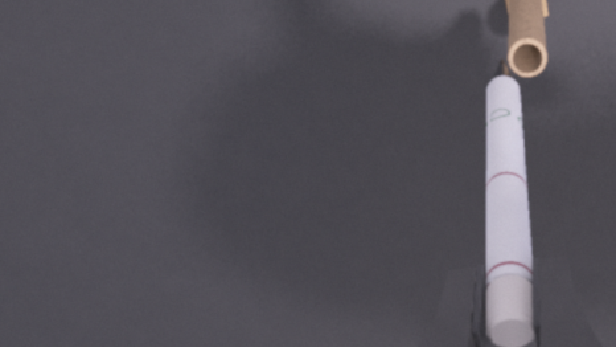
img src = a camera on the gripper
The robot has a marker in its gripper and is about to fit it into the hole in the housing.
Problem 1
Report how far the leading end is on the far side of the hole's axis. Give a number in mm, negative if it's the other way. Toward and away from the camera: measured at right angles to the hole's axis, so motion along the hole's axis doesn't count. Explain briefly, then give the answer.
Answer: Leading end at (502, 60), hole at (527, 58)
Gap along the axis ≈ 8.2 mm
Pushed straight in, it lands at (502, 51)
Its miss has a component of 7.1 px nearer to the camera
Scale that way ≈ 2.6 px/mm
Offset = 7.1 / 2.6 = 2.7 mm
So: -2.7
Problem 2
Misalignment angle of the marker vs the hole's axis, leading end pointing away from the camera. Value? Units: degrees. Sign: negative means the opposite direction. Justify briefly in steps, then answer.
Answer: If it were straight, the marker would be seen about 23° from end-on
It's seen about 23° from end-on
Its tail end leans 23 - 23 = 0°
So: 0
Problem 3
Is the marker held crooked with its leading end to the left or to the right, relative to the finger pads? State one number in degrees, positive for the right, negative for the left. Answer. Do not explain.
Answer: -2
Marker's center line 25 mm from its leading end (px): (503, 91)
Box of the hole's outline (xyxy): [512, 43, 542, 73]
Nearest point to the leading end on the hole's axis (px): (527, 67)
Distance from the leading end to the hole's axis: 10.0 mm
